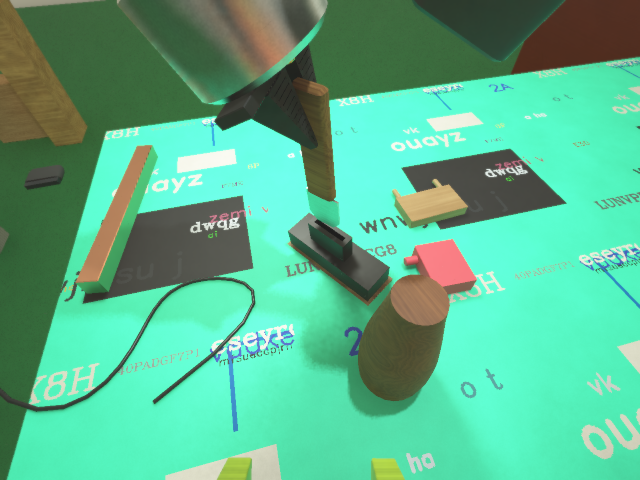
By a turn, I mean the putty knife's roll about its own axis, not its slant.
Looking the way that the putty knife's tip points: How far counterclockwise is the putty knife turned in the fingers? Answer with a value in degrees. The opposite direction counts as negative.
-21

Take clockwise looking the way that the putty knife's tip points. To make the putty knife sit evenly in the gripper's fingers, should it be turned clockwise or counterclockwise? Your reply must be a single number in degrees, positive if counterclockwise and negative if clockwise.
21
